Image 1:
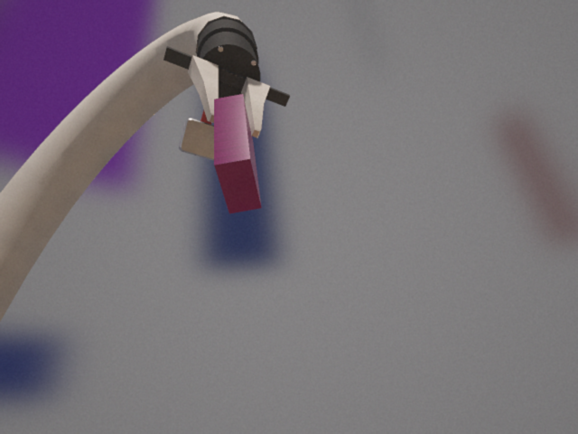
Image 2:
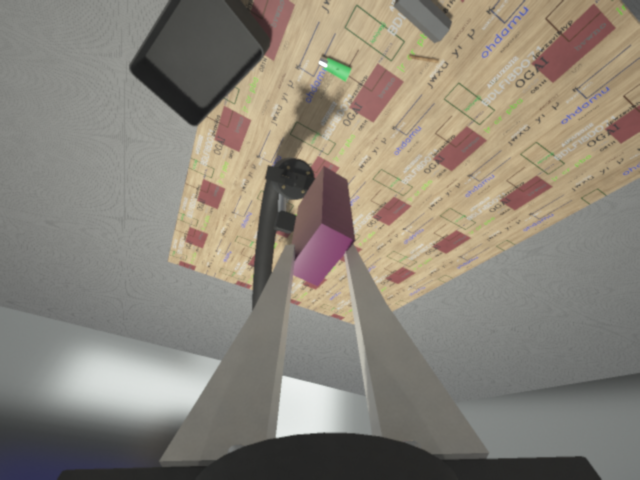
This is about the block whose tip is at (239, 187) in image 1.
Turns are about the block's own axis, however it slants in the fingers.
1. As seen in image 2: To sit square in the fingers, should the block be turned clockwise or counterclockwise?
counterclockwise
